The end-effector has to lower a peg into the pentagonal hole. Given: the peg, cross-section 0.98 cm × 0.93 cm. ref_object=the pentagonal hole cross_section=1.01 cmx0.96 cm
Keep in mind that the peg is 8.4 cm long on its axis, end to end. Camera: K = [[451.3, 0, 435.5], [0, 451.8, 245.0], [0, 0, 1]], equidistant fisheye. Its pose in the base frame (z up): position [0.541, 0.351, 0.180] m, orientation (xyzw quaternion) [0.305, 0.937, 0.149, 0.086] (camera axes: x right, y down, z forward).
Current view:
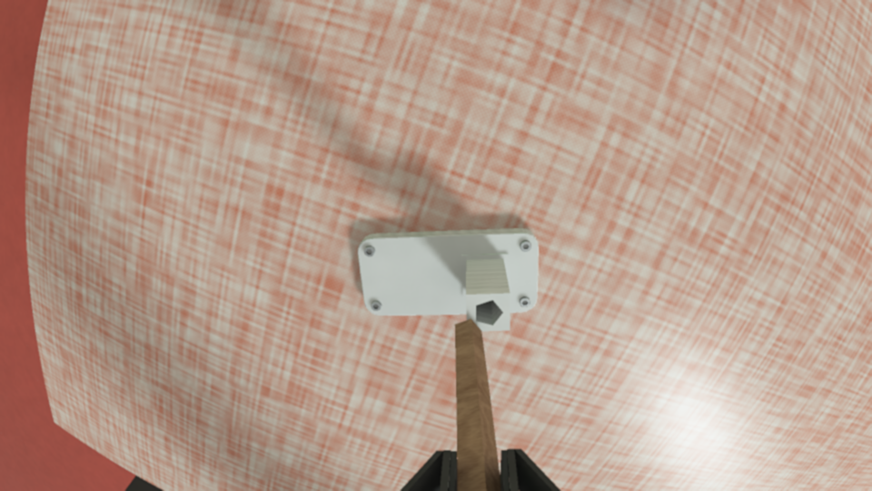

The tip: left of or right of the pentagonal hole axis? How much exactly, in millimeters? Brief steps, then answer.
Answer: Tip at [466, 330], pentagonal hole at [488, 313]
Gap along the axis ≈ 1.4 mm
Pushed straight in, it lands at [467, 328]
Its miss has a component of 21.7 px left
Scale that way ≈ 2.84 px/mm
Offset = 21.7 / 2.84 = 7.6 mm
=> left, 7.6 mm
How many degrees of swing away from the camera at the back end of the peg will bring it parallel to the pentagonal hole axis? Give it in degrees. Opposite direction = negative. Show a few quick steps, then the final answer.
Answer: If it were straight, the peg would be seen about 30° from end-on
It's seen about 28° from end-on
Its back end leans 30 - 28 = 2° closer to the camera, so its tip points farther from the camera
=> 2
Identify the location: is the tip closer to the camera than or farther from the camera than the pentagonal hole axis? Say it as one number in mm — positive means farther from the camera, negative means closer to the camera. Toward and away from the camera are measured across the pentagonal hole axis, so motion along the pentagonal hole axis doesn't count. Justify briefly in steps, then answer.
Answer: Tip at [466, 330], pentagonal hole at [488, 313]
Gap along the axis ≈ 1.4 mm
Pushed straight in, it lands at [467, 328]
Its miss has a component of 15.1 px farther from the camera
Scale that way ≈ 2.48 px/mm
Offset = 15.1 / 2.48 = 6.1 mm
=> 6.1
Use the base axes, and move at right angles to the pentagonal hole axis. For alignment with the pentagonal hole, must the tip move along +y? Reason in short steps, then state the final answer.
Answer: Move right ≈ 7.6 mm, along [-0.84, 0.55, 0.00]
Move farther from the camera ≈ -6.1 mm, along [0.55, 0.84, 0.00]
y: 7.6 × 0.55 + -6.1 × 0.84 = -0.9 mm
=> no
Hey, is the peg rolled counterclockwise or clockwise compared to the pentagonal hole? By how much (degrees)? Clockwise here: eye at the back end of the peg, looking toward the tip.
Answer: 0°
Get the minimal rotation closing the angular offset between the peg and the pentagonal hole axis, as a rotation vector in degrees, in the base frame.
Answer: [0, 3, 0]
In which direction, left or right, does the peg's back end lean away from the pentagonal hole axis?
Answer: right
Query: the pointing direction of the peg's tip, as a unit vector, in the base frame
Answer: [0.05, 0.00, -1.00]
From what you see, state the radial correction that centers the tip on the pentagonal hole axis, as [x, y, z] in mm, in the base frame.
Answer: [-9.7, -0.9, 0.0]
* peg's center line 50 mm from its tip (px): [473, 421]
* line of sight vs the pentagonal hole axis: 28°
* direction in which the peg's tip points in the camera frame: [0.03, -0.30, 0.95]
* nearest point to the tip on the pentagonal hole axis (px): [488, 314]
